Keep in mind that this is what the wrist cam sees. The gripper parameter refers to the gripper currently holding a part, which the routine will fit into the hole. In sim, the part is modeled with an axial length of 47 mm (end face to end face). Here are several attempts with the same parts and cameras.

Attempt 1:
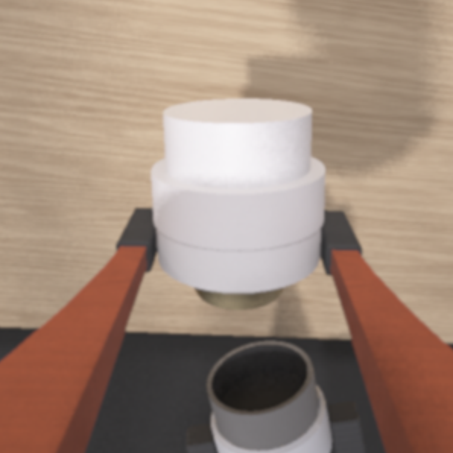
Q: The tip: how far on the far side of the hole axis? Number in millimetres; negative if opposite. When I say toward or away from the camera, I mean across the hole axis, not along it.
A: 1

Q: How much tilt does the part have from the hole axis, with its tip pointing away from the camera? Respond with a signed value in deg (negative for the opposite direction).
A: 0
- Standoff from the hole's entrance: 27 mm

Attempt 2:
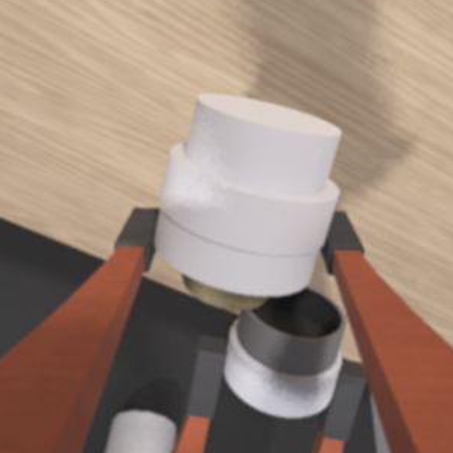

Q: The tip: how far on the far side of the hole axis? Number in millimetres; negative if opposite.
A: -11

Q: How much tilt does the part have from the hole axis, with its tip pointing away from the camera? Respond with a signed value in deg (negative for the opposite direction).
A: -3
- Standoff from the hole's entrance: 8 mm
